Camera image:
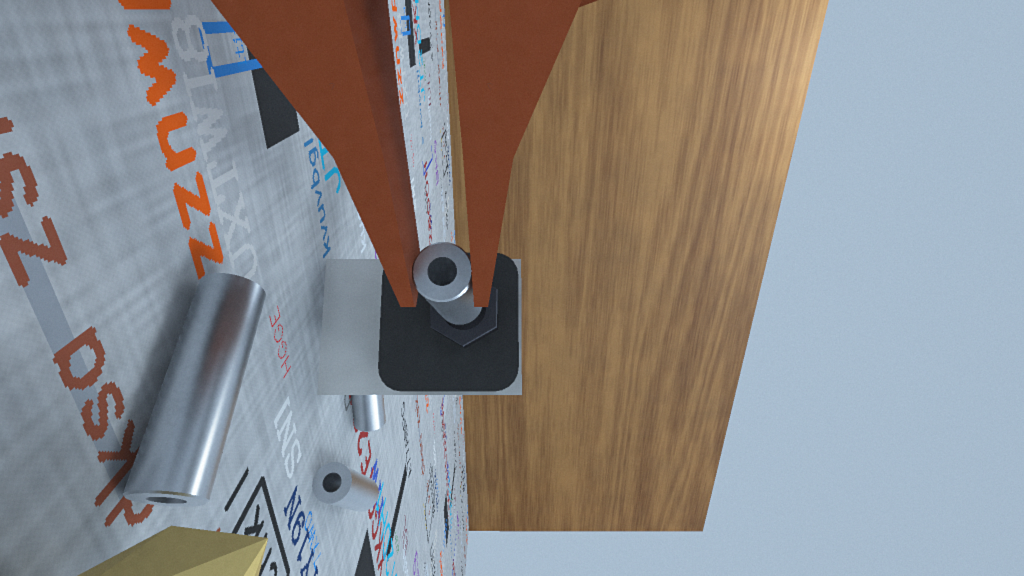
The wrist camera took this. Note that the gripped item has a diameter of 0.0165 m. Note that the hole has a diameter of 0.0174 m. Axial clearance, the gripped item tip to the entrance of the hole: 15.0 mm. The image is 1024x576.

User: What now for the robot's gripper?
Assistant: It's lined up and straight, so push it straight in.
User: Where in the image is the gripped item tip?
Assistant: (459, 302)
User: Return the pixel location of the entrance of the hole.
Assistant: (463, 307)
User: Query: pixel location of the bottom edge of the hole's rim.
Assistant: (463, 329)
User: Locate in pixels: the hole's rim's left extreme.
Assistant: (441, 307)
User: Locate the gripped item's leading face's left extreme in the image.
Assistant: (437, 302)
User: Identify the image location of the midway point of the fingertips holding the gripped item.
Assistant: (447, 287)
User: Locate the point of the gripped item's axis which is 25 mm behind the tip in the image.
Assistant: (452, 289)
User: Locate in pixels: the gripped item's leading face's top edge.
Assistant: (460, 279)
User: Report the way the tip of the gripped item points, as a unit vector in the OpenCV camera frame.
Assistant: [0.00, 0.19, 0.98]
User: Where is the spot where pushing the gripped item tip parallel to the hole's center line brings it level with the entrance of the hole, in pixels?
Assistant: (463, 308)
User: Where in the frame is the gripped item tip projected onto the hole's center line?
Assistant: (460, 301)
